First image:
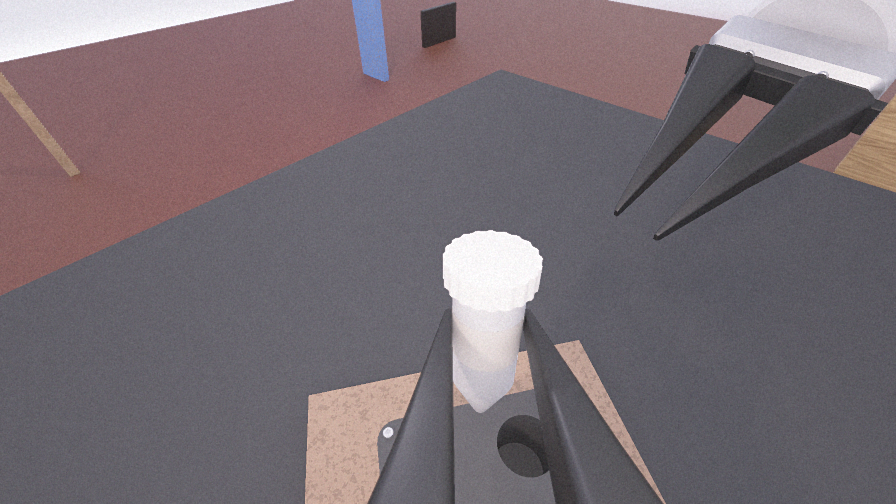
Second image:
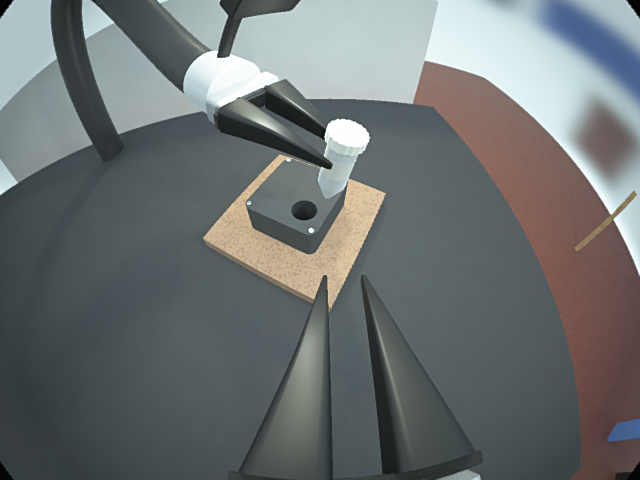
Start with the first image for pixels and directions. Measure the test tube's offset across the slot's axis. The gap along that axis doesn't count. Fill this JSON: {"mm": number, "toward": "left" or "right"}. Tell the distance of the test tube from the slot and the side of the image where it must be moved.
{"mm": 23.4, "toward": "right"}

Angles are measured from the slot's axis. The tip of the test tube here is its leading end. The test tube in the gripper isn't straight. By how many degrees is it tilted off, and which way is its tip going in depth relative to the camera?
9.5°, tip toward the camera

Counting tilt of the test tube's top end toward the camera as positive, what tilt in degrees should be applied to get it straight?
9.5°

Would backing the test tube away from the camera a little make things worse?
Yes

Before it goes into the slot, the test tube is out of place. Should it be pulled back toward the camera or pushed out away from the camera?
Pulled back

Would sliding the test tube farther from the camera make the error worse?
Yes

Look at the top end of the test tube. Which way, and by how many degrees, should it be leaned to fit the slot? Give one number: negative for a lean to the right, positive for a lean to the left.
-2.7°
